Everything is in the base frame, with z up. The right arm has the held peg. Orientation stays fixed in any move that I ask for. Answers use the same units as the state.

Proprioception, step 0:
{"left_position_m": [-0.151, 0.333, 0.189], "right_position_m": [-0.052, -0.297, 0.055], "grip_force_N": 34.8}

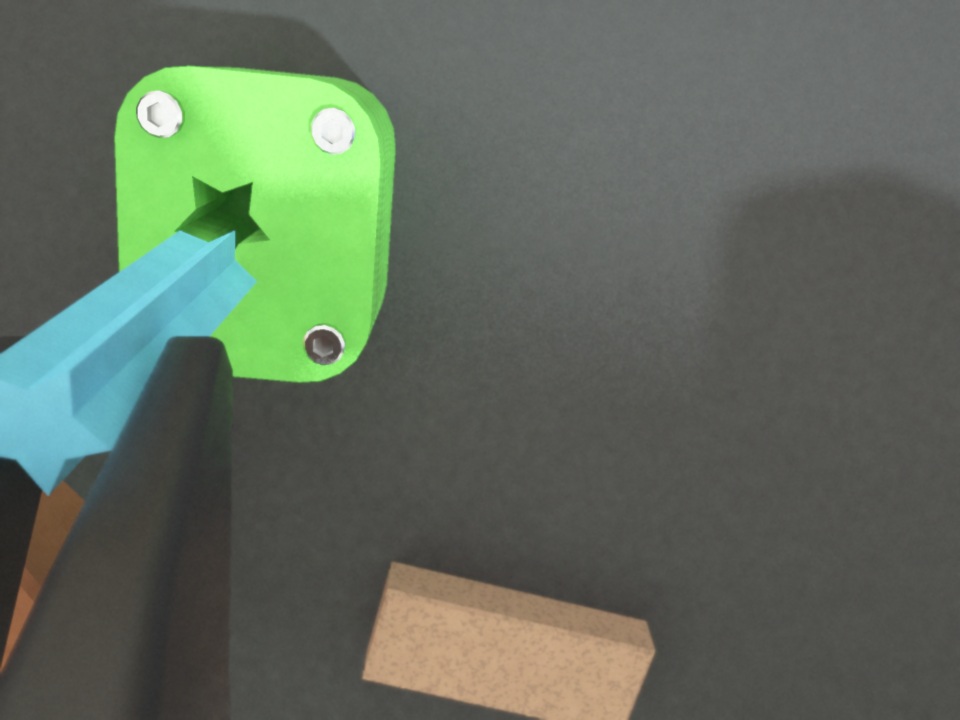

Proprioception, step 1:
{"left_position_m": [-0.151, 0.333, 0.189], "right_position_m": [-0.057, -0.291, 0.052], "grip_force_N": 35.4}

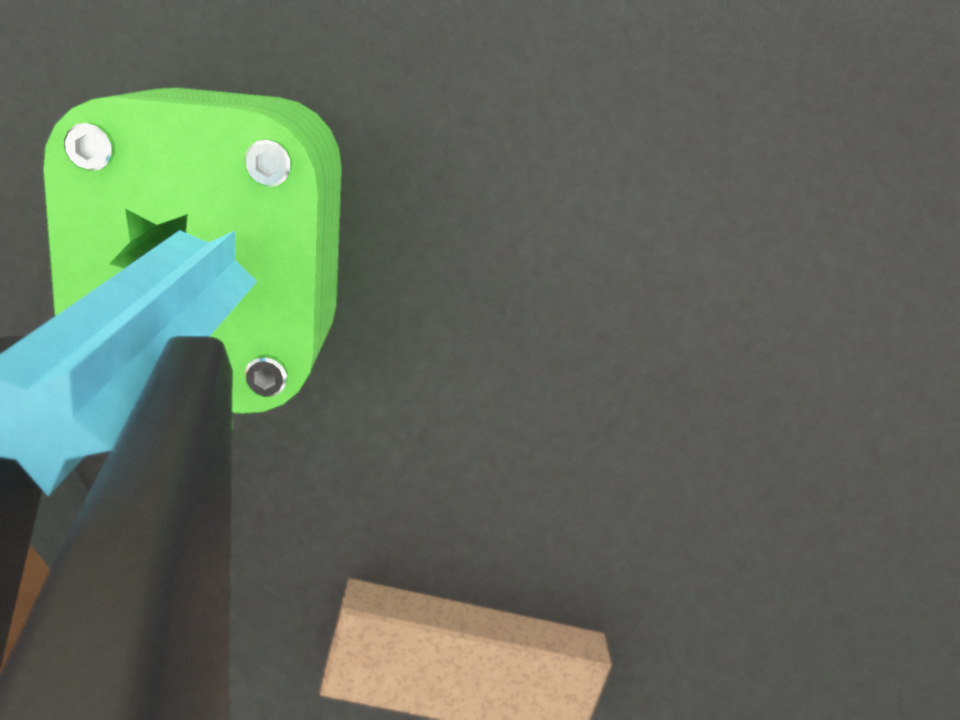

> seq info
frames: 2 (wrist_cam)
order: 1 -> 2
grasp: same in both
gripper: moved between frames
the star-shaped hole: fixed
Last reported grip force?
35.4 N
